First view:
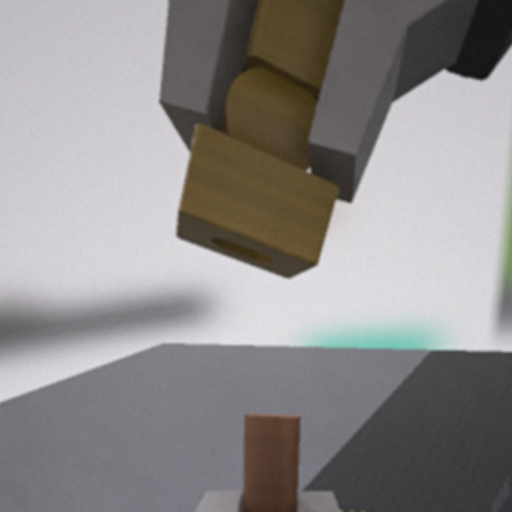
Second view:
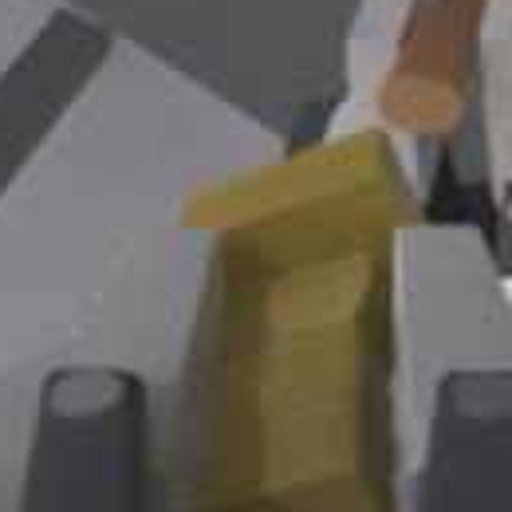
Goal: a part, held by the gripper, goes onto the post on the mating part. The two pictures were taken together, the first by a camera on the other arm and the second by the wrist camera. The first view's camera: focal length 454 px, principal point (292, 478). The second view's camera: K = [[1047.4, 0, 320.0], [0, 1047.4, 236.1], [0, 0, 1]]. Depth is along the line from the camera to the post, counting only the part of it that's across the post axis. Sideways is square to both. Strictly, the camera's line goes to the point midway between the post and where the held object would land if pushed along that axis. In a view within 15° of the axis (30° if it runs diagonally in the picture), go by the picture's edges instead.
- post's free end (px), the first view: (272, 415)
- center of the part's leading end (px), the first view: (242, 251)
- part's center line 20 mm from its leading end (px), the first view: (273, 122)
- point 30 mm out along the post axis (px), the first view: (276, 244)
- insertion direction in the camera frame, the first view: [-0.03, 0.98, 0.20]
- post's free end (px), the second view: (418, 105)
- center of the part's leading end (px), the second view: (315, 234)
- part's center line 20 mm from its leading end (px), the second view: (307, 345)
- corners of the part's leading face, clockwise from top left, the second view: (178, 195), (384, 120), (447, 272), (253, 336)
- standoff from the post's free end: 28 mm
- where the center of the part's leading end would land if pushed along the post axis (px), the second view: (376, 127)
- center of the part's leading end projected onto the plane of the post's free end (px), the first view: (240, 415)
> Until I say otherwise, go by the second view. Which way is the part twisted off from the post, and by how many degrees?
Counterclockwise, 21°
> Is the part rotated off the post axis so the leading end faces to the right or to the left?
left
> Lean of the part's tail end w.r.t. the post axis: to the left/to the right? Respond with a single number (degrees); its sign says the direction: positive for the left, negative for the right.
-12
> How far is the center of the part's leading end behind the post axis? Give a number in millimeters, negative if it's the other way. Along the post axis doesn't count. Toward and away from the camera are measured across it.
+5
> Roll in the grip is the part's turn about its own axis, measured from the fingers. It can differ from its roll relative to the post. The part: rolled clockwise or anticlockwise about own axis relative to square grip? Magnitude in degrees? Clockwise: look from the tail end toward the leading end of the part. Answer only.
anticlockwise, 21°
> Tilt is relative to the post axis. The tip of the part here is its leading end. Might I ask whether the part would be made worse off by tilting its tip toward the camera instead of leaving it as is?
No
